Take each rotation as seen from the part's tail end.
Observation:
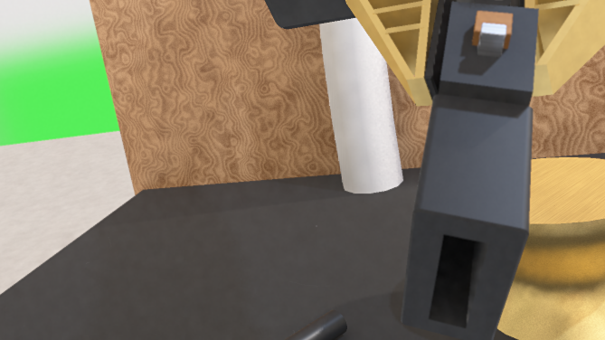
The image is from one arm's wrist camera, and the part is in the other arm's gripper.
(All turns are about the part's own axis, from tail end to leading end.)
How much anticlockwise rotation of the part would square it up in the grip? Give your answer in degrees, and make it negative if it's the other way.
-19
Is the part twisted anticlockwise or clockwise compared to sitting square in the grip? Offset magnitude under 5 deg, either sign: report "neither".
Anticlockwise
